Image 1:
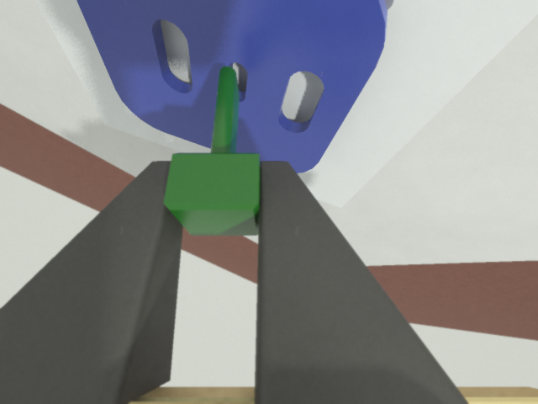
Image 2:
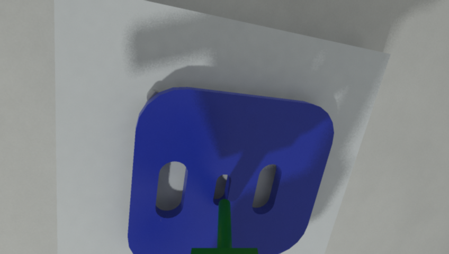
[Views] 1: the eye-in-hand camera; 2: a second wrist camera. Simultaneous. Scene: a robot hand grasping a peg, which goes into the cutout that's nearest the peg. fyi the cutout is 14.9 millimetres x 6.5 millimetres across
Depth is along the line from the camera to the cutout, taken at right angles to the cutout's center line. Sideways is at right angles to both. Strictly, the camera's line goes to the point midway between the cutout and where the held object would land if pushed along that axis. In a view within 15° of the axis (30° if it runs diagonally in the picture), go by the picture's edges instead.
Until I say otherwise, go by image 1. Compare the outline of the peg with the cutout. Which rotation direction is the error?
Counterclockwise
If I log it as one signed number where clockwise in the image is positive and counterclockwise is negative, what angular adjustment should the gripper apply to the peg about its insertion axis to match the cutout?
9°
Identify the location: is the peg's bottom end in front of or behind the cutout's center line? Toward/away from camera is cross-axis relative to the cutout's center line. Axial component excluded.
In front
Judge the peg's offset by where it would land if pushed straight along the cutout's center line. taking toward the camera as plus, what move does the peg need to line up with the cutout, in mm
-5.4 mm
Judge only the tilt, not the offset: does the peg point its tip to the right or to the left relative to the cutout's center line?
Left
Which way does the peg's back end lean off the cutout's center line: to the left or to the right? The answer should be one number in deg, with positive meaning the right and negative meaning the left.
16
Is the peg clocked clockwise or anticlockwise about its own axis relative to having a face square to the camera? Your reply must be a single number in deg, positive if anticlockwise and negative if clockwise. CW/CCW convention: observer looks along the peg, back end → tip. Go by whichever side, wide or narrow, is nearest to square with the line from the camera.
11
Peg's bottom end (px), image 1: (229, 85)
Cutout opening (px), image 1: (236, 83)
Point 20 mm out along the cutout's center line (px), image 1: (213, 129)
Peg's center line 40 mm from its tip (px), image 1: (219, 214)
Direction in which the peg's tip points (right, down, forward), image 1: [0.00, -0.91, 0.42]
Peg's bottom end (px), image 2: (224, 213)
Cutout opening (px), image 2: (222, 190)
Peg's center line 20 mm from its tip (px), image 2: (224, 249)
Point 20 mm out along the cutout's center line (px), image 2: (238, 220)
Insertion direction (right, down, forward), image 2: [-0.29, -0.31, 0.91]
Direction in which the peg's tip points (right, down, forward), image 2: [0.00, -0.27, 0.96]
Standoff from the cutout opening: 7.6 mm
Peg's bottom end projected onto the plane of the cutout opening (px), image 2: (219, 202)
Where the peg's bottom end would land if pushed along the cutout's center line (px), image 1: (238, 68)
